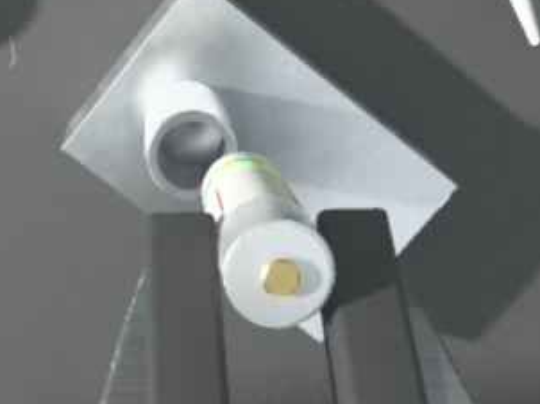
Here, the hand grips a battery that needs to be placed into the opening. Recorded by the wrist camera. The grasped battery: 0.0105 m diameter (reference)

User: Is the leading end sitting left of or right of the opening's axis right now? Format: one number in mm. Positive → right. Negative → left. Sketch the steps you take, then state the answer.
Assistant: Leading end at (243, 192), opening at (192, 156)
Gap along the axis ≈ 31.1 mm
Pushed straight in, it lands at (227, 139)
Its miss has a component of 34.8 px right
Scale that way ≈ 6.54 px/mm
Offset = 34.8 / 6.54 = 5.3 mm
So: +5.3

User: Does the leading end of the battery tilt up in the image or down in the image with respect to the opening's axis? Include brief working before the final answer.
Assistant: Leading end at (243, 192)
30 mm back along its center line: (265, 242)
If it were straight, that would be at (265, 265)
The difference has a component of 22.8 px up in the image
At about 9.08 px/mm, that's 22.8 / 9.08 = 2.5 mm
Its tail end leans asin(2.5 / 30) = 5° that way, so its leading end points down in the image
So: down

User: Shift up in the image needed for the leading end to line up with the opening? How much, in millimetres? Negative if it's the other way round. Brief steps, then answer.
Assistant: Leading end at (243, 192), opening at (192, 156)
Gap along the axis ≈ 31.1 mm
Pushed straight in, it lands at (227, 139)
Its miss has a component of 16.5 px up in the image
Scale that way ≈ 6.39 px/mm
Offset = 16.5 / 6.39 = 2.6 mm
So: -2.6

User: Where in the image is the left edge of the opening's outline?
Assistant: (156, 156)

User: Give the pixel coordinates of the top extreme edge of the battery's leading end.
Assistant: (243, 153)

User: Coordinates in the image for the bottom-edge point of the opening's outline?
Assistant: (192, 190)

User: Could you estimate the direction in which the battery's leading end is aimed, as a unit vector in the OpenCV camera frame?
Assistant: [-0.02, -0.21, 0.98]

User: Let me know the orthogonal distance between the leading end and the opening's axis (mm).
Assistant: 5.9
